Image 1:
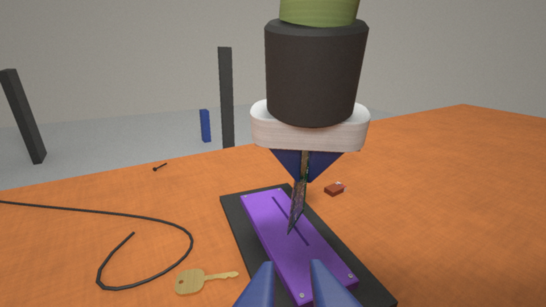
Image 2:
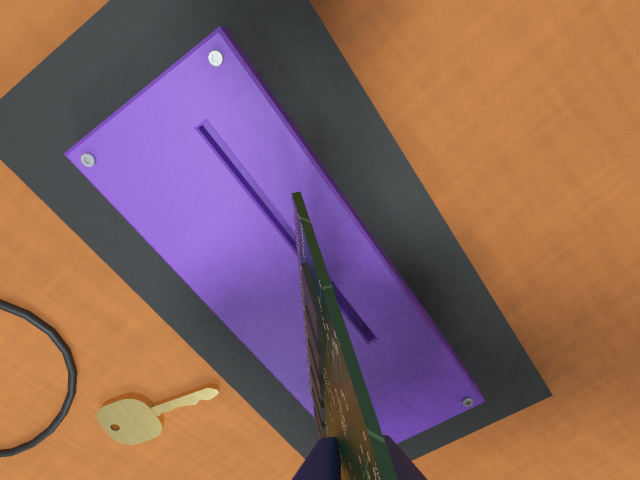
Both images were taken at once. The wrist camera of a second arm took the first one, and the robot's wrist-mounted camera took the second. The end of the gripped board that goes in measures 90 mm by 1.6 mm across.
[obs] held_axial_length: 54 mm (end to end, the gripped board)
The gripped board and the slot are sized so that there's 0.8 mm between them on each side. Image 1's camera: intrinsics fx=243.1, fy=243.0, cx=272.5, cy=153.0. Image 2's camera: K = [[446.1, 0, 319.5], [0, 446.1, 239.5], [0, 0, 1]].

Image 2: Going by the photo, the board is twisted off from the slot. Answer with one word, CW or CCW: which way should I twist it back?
CCW
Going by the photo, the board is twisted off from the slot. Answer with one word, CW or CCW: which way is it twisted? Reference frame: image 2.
CW
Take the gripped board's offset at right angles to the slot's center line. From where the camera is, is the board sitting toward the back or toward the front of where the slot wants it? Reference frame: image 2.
back
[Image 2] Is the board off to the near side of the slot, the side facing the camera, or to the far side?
far
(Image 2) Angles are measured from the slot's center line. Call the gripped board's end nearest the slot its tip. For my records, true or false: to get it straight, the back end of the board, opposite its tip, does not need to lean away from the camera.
True
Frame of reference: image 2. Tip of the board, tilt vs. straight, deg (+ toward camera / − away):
24°
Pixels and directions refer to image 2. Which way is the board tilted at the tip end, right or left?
Left
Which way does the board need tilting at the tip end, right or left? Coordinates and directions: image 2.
Right
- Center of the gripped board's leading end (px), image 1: (292, 194)
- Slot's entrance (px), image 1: (288, 217)
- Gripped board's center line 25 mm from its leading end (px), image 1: (298, 182)
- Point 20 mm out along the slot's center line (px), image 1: (289, 203)
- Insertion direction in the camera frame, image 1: [-0.03, 0.92, 0.40]
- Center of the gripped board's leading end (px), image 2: (306, 320)
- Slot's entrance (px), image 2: (296, 245)
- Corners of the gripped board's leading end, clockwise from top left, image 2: (292, 201), (300, 199), (314, 385), (309, 387)
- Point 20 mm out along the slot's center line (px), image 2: (294, 276)
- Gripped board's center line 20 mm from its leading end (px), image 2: (327, 396)
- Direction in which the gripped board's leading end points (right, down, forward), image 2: [-0.25, -0.74, 0.62]
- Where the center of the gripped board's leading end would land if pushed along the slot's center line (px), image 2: (308, 258)
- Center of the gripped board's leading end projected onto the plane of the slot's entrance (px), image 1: (290, 220)
